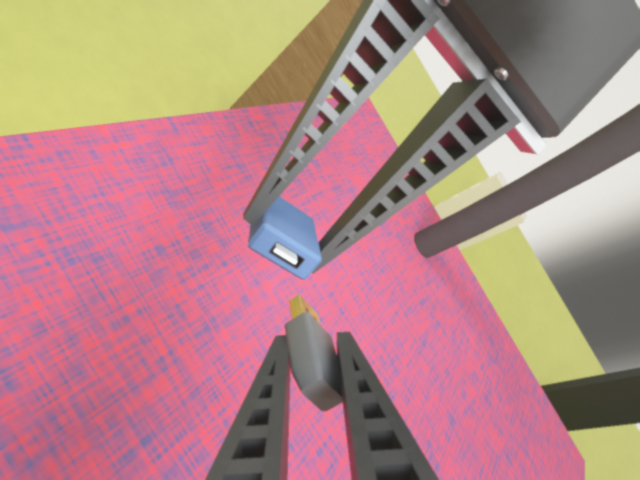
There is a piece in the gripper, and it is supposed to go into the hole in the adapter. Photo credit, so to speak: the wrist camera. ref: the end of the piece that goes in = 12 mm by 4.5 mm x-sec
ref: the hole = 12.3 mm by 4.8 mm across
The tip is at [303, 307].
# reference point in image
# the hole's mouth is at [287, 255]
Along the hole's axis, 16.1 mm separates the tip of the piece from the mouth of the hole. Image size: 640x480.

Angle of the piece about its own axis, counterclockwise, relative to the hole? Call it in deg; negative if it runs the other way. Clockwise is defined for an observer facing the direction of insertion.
-19.7
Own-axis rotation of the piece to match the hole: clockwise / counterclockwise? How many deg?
Counterclockwise, 19.7°
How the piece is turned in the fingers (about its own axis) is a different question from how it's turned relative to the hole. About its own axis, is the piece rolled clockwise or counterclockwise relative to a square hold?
Counterclockwise
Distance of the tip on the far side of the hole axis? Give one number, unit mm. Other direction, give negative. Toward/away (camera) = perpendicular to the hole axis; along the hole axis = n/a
11.9
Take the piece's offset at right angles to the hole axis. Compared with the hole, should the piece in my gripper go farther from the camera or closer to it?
It should go closer to the camera.
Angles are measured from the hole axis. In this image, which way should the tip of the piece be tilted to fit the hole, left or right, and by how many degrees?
Right, 4.7 degrees
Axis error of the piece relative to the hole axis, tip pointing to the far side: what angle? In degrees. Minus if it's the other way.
-4.8
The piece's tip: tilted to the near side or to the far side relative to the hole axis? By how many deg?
Near side, 4.8°
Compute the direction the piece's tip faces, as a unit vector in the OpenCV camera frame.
[-0.17, -0.51, 0.84]
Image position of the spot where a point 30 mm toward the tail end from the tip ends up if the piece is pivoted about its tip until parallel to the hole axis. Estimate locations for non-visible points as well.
[309, 370]
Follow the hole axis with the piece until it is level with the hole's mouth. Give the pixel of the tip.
[301, 282]
